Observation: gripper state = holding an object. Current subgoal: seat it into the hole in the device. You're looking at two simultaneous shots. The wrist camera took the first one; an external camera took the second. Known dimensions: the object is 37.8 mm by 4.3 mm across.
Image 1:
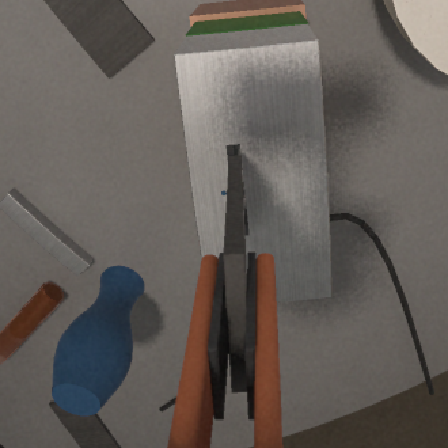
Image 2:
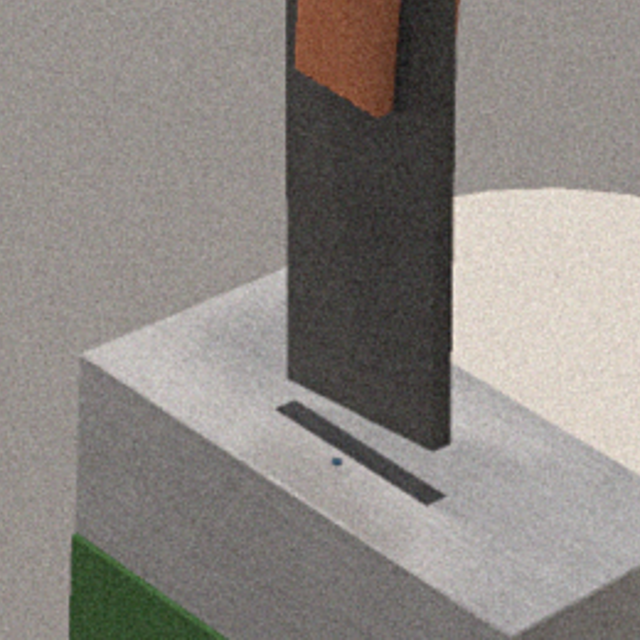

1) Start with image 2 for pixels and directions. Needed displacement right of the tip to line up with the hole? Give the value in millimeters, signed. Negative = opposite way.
-0.9
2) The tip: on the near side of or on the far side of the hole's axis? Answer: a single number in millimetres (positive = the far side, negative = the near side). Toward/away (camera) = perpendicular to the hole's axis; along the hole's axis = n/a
-0.9
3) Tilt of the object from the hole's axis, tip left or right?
right
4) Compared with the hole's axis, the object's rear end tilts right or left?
left
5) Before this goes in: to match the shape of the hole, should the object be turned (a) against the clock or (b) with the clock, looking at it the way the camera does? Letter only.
a
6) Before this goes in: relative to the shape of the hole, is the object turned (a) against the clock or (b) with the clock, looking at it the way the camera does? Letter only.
b
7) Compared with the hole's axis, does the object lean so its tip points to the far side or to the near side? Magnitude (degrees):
near side, 7 deg
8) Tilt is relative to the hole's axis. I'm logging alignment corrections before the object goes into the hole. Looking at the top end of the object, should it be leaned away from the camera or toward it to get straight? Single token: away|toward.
toward
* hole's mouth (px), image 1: (238, 192)
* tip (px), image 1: (237, 205)
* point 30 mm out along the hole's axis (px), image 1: (235, 232)
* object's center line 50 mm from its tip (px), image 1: (237, 267)
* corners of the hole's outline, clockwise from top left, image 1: (225, 145), (239, 144), (249, 235), (236, 236)
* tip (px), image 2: (367, 411)
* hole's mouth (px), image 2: (359, 451)
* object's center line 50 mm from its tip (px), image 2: (368, 139)
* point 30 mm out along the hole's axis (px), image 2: (369, 302)
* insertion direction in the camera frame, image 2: [-0.09, 0.89, 0.45]
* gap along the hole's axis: 8.8 mm
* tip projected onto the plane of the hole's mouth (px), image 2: (364, 455)
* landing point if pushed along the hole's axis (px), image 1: (238, 195)
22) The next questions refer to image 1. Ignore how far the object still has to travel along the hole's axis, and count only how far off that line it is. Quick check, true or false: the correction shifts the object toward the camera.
True
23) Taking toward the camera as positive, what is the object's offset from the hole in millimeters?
-1.3 mm
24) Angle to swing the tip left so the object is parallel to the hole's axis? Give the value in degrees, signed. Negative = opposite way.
-1
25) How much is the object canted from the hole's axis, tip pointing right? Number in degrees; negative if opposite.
-1
